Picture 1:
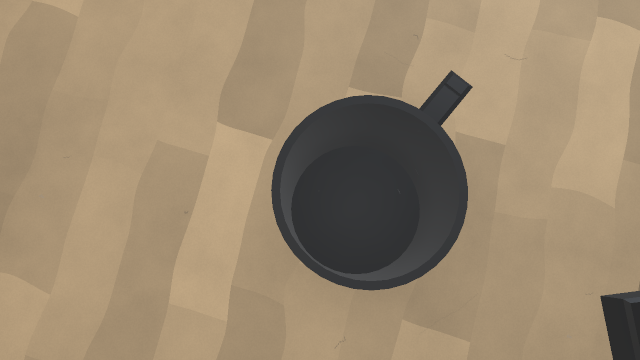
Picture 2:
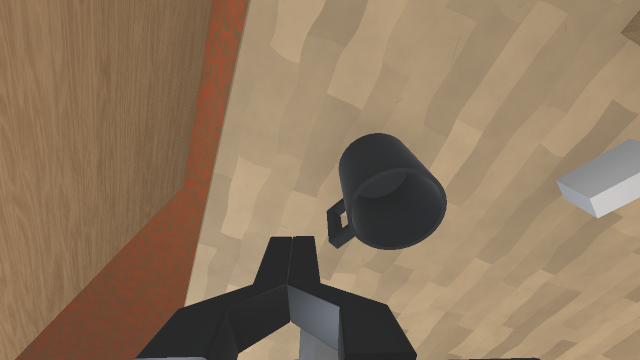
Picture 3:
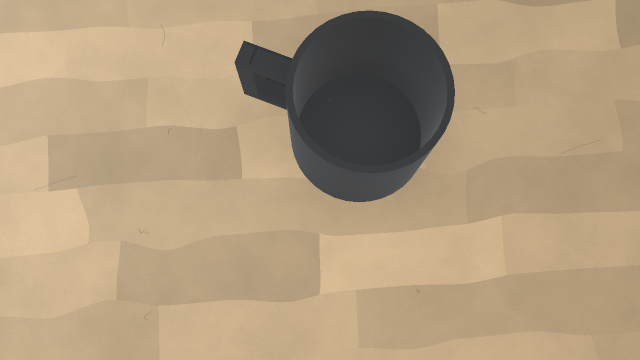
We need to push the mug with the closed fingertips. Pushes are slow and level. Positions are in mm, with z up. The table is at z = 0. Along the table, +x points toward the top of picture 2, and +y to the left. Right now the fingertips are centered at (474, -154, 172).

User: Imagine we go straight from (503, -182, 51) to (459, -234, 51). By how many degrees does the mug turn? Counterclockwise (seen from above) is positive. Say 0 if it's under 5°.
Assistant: -33
